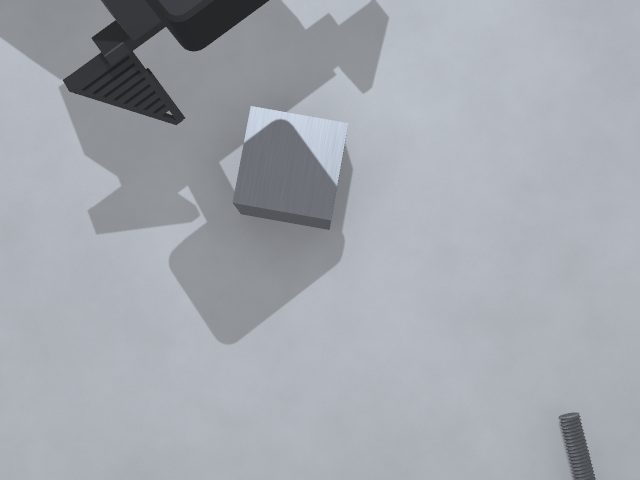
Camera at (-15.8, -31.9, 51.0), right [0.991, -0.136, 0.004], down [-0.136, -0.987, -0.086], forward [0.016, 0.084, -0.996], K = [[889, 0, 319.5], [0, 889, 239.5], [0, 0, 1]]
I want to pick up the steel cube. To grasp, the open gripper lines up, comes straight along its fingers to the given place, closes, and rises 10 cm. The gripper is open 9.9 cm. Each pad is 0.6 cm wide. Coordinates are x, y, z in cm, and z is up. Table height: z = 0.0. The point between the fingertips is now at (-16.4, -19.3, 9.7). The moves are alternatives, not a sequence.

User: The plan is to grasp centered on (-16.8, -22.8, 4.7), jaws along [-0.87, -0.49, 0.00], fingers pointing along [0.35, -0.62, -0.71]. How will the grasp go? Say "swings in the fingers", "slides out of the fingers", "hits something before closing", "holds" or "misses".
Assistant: slides out of the fingers

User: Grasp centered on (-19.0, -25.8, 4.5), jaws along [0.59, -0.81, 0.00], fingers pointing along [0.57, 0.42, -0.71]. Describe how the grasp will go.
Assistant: It slips out as the fingers close.
